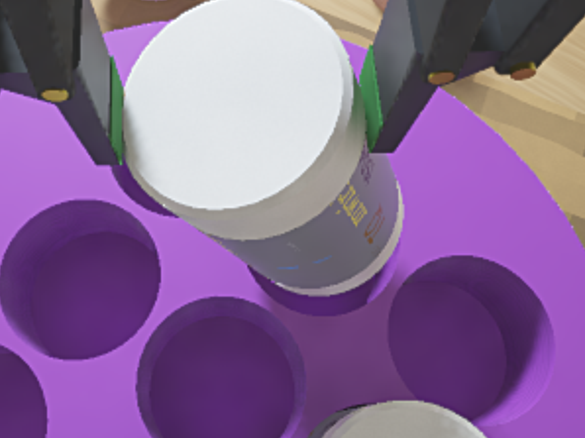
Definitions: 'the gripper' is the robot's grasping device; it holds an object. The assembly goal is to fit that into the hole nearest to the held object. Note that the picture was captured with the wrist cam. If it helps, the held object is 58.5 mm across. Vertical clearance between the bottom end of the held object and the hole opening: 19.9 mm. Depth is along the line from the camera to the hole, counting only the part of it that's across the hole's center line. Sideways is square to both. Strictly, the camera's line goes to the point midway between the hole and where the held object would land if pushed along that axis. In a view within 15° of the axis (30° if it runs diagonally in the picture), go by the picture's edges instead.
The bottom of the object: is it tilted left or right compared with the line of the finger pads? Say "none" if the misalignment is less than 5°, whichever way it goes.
right
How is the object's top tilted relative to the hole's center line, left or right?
left
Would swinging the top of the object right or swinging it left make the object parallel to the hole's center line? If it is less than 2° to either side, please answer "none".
right
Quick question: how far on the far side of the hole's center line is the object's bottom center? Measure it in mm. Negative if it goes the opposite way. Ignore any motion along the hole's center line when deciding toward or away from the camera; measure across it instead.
+1.5
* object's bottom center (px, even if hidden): (320, 214)
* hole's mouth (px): (320, 236)
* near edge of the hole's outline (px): (287, 308)
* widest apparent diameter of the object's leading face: 152 px
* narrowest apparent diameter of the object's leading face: 144 px
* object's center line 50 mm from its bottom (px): (283, 168)
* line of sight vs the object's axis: 20°
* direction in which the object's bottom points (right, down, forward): [0.33, 0.35, 0.88]
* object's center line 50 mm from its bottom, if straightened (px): (341, 166)
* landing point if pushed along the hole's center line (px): (314, 229)
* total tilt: 19°
